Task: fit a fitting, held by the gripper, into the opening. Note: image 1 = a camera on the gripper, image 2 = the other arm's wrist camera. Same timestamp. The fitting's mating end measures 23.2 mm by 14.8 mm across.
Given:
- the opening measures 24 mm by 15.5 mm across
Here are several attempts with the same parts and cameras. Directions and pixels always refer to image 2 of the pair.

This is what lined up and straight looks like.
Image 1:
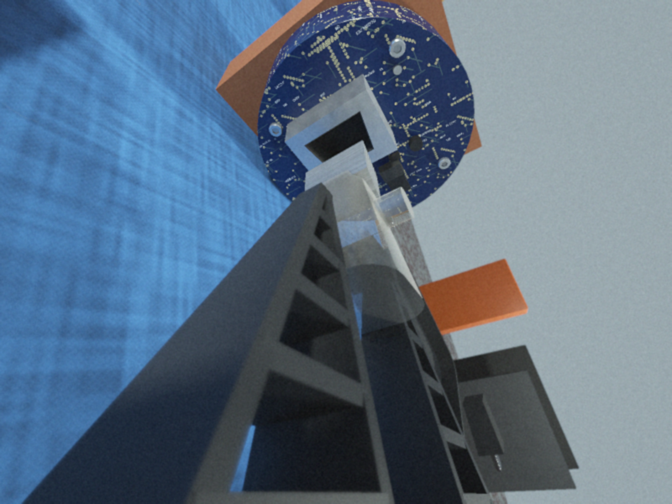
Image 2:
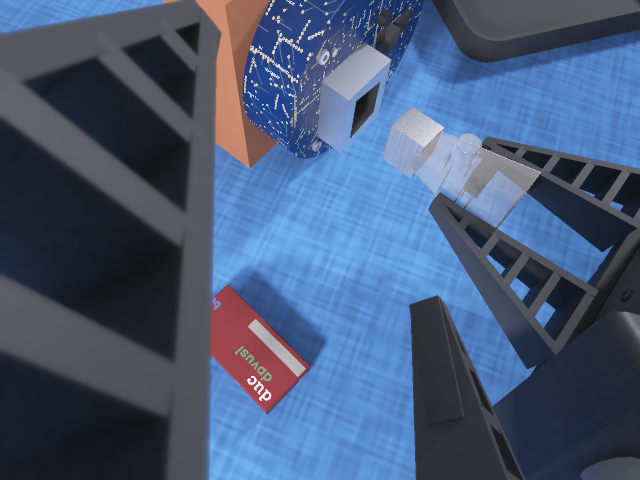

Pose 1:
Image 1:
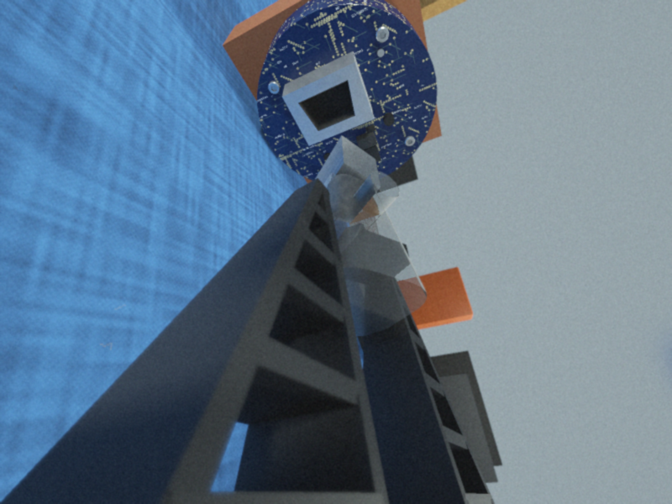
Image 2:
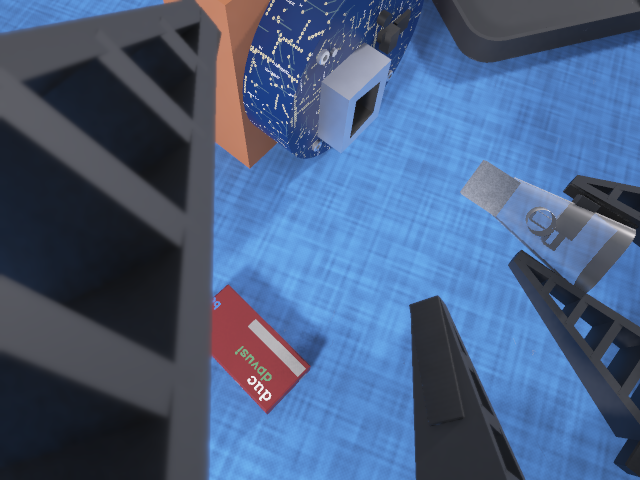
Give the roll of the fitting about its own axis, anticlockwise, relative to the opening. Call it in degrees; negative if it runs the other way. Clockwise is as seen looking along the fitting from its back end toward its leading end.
38

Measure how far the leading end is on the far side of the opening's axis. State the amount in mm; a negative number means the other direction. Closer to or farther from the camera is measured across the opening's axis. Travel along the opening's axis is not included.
-4.9

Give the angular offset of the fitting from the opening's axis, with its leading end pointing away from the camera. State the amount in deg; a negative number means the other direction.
-1

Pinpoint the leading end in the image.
(473, 176)
